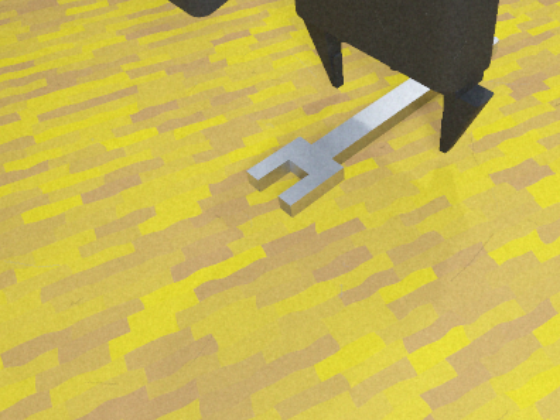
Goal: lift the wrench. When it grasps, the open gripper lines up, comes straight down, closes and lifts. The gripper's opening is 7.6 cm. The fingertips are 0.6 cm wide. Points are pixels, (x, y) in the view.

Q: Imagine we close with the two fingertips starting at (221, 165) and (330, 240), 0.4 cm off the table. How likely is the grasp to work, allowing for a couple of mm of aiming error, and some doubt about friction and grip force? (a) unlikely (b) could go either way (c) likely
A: b
